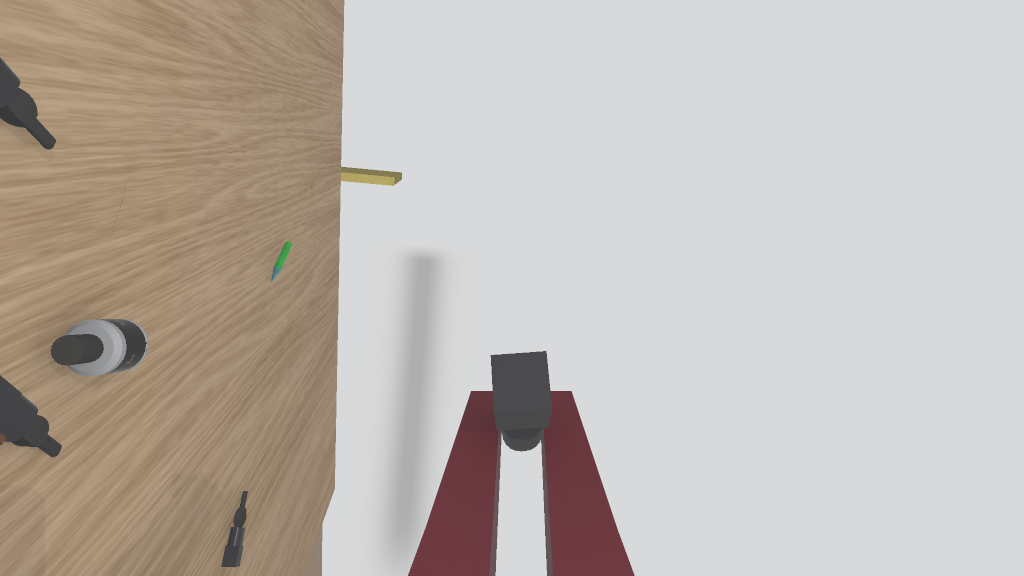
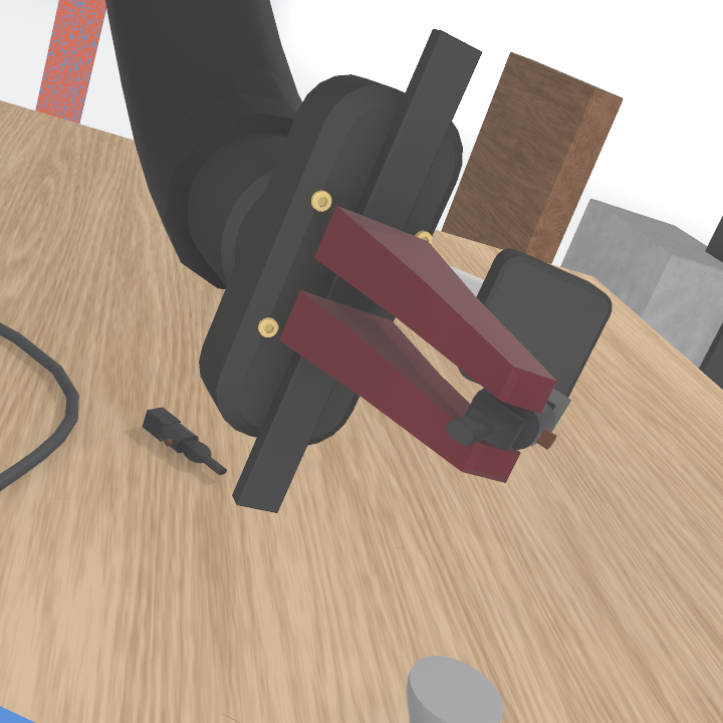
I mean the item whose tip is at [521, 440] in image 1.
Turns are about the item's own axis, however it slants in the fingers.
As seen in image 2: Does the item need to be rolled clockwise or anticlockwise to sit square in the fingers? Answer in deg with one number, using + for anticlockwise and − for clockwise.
4
